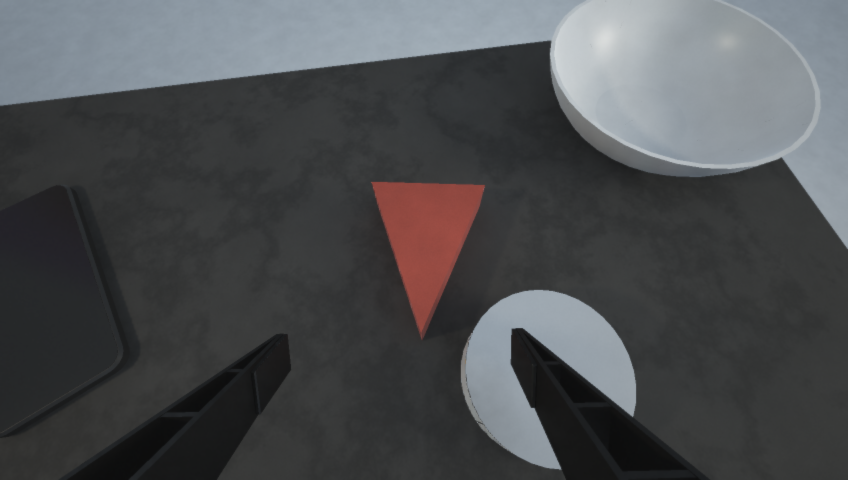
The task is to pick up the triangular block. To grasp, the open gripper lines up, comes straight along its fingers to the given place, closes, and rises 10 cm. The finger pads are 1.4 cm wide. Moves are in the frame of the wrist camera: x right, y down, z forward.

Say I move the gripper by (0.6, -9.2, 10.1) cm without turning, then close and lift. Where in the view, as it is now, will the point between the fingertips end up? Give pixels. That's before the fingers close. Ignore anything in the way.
(420, 158)

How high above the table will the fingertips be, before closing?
4.1 cm

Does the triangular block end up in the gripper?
No.
